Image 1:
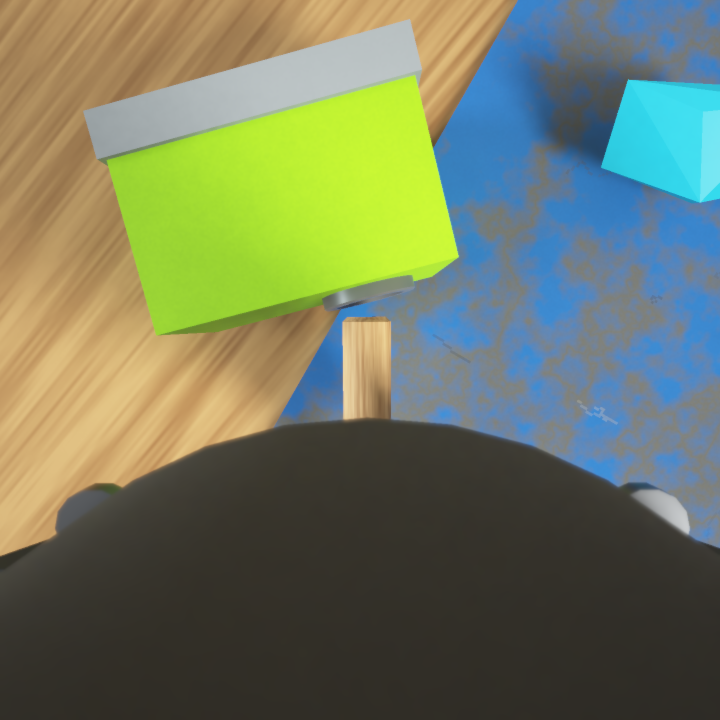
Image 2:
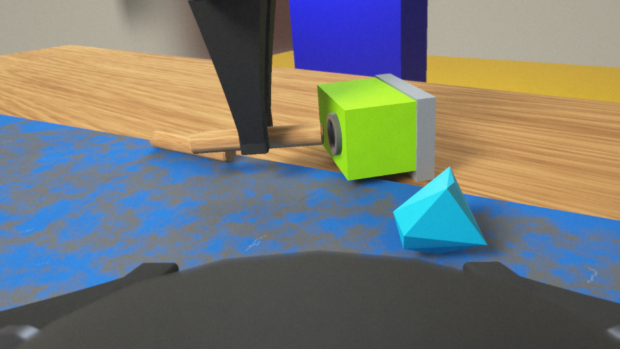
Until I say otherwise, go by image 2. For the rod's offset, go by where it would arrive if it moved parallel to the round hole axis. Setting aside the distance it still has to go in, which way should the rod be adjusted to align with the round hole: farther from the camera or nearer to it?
Nearer

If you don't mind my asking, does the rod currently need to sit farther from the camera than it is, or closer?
closer

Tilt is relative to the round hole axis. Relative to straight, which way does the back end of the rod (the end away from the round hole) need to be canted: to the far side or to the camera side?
Camera side

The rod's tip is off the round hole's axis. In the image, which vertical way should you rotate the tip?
Up

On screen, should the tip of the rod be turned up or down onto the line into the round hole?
up

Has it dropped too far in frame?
No

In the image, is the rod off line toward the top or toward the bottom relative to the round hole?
Toward the top
